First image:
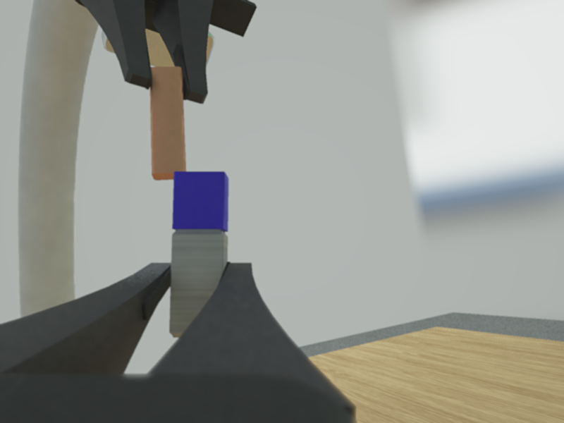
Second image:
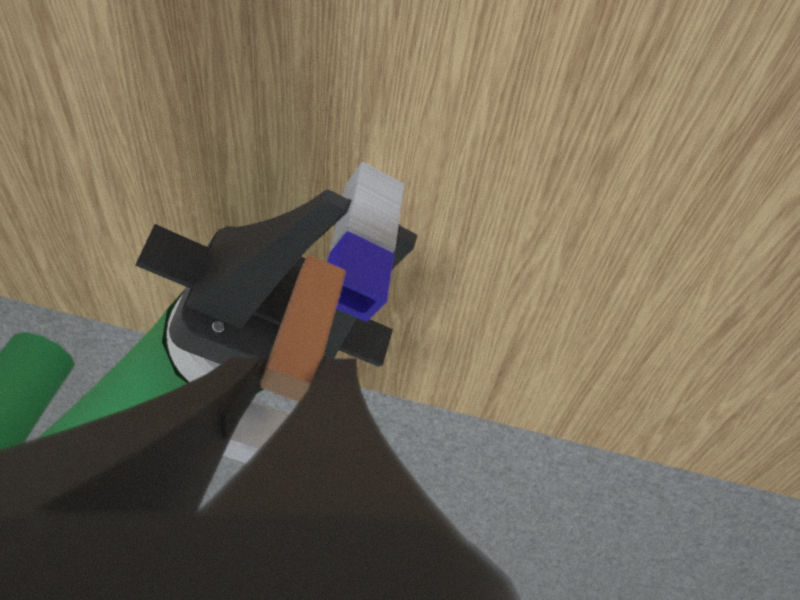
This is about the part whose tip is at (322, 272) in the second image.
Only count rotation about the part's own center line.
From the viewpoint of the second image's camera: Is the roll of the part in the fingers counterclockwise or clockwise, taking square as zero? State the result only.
clockwise

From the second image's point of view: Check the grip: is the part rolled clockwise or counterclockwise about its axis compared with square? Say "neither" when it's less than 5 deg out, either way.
clockwise
